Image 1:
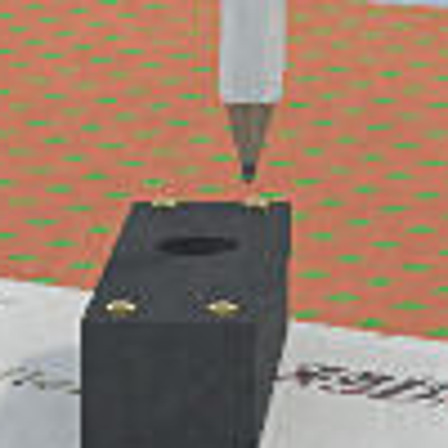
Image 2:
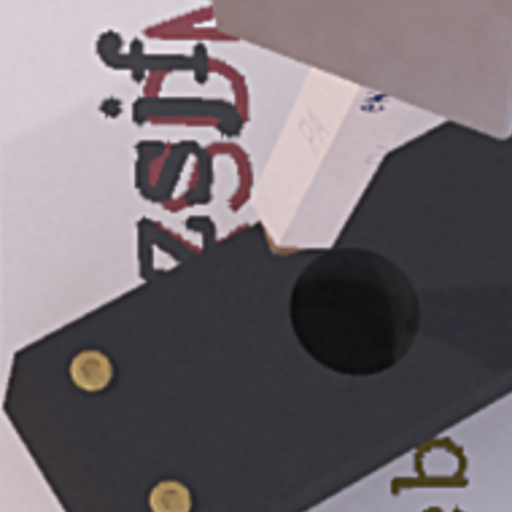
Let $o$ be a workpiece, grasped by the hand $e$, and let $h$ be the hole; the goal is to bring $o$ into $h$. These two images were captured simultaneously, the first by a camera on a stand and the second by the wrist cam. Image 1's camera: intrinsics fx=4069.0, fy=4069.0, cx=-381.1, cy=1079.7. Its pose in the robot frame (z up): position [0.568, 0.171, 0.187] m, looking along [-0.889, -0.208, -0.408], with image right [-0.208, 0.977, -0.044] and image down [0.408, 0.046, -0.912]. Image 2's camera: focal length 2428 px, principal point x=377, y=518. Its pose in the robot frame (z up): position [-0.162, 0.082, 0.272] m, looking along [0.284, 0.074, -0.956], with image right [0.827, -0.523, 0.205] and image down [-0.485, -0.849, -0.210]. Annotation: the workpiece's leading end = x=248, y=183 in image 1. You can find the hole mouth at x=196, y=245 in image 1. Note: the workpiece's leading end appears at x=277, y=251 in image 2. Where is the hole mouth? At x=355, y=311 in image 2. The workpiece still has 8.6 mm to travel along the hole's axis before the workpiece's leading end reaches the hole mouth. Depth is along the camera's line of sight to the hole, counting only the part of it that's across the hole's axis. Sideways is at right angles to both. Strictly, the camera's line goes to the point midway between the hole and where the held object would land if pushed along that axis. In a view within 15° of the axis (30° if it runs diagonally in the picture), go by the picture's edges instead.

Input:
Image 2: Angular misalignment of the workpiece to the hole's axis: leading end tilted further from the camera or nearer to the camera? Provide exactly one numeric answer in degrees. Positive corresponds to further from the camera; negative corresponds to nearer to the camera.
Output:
-1
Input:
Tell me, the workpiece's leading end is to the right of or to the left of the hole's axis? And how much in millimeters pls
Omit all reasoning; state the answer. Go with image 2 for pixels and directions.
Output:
9.8 mm left
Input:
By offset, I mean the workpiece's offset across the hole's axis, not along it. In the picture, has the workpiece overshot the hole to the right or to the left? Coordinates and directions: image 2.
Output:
It has overshot to the left.
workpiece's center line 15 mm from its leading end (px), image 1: x=251, y=88
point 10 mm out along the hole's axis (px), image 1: x=197, y=183
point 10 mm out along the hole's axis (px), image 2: x=375, y=281
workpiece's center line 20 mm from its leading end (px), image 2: x=315, y=178
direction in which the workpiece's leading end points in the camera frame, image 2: [-0.21, 0.23, 0.95]
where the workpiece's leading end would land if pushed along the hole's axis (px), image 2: x=263, y=278
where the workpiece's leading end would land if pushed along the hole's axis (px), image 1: x=247, y=236
